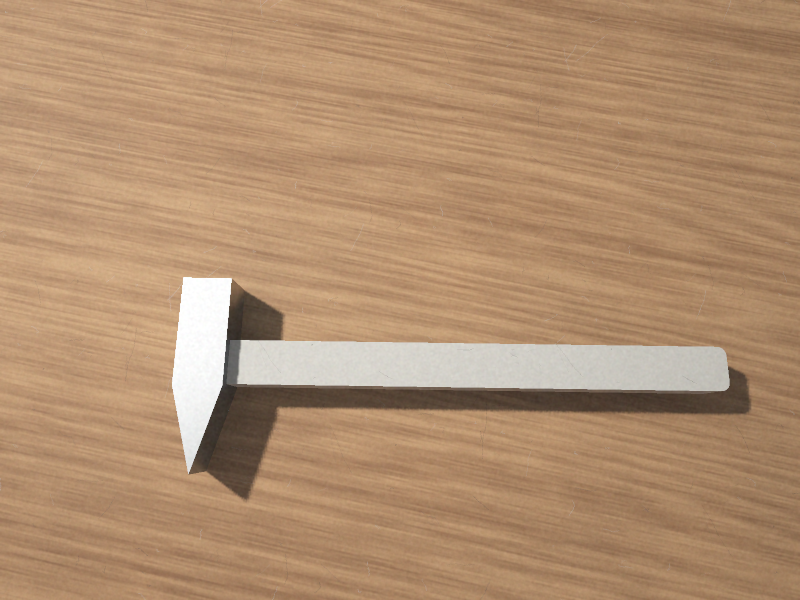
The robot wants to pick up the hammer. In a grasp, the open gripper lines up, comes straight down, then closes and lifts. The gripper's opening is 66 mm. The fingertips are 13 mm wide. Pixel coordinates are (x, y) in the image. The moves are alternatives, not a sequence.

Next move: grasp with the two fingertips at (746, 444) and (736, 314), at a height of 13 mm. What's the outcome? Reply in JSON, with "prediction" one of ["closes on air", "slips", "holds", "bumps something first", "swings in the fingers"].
{"prediction": "closes on air"}

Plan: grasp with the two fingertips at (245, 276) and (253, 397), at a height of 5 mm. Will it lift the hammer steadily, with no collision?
Yes

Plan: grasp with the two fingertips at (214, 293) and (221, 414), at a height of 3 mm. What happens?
A finger hits the hammer on the way in.

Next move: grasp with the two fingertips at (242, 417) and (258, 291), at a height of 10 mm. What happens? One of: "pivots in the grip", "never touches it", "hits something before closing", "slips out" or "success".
success

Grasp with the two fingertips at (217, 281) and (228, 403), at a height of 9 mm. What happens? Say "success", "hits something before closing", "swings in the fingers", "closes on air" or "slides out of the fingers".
hits something before closing

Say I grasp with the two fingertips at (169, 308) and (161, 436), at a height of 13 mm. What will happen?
The fingers miss it, and close on air.
